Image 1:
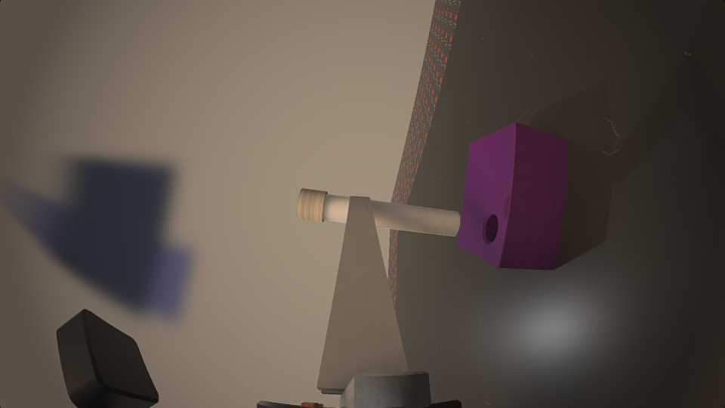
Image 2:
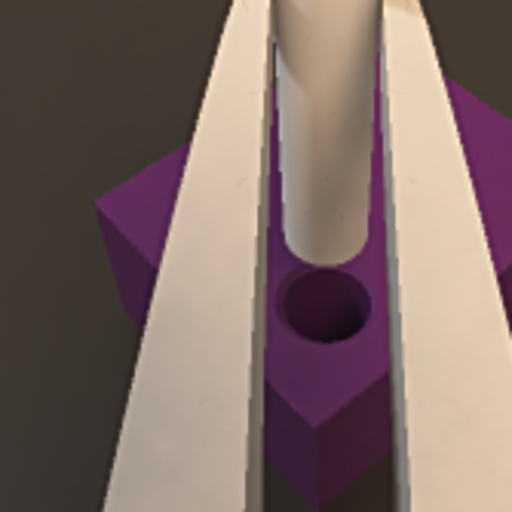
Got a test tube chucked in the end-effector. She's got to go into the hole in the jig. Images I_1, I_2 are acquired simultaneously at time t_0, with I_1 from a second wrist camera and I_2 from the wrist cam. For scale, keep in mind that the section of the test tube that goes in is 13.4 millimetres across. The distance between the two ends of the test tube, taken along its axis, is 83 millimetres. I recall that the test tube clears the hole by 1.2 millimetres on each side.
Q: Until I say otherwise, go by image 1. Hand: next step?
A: It's lined up and straight, so slide it straight in.
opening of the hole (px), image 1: [489, 227]
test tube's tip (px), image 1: [456, 224]
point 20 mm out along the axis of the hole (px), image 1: [458, 223]
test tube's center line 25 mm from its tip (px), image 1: [412, 218]
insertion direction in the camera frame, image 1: [0.99, 0.13, 0.01]
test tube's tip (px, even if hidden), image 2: [326, 234]
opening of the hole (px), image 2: [327, 301]
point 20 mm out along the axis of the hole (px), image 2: [326, 236]
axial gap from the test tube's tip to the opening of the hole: 21 mm
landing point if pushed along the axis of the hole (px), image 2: [326, 302]
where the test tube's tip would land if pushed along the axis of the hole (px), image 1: [489, 228]

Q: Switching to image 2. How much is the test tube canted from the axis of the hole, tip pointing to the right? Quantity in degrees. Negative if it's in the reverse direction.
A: 0
